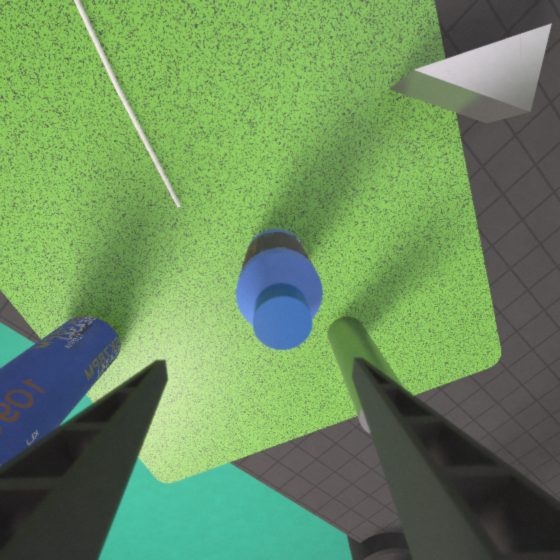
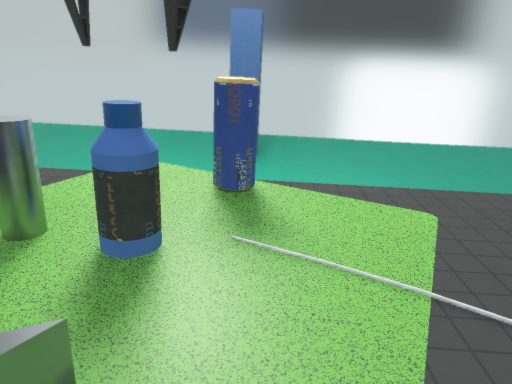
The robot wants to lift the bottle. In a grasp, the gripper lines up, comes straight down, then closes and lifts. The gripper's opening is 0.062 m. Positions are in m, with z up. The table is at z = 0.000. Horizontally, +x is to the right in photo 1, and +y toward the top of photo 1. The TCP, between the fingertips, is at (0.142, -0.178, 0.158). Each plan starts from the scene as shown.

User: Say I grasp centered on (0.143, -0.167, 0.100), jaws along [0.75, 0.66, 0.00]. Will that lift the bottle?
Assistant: No

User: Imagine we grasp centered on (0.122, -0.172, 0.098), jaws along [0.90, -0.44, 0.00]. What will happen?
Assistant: A finger hits the bottle on the way in.

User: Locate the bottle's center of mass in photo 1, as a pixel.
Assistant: (277, 277)

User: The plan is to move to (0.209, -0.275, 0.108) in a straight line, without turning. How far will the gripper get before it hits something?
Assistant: All the way

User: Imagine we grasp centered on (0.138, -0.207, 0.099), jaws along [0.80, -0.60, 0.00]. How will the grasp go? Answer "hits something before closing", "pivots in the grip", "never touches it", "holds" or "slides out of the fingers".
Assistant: never touches it

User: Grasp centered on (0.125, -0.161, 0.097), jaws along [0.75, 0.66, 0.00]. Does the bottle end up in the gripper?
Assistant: No

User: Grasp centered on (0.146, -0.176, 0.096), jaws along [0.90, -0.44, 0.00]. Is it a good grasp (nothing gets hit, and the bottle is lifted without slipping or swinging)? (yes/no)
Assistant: yes

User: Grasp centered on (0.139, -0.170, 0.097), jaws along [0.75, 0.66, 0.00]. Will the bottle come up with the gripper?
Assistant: No

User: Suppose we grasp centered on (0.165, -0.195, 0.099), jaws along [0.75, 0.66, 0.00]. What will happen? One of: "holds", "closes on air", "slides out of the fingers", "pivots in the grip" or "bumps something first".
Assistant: slides out of the fingers

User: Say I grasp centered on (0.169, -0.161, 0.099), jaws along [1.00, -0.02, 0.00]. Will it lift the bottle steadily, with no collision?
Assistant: No
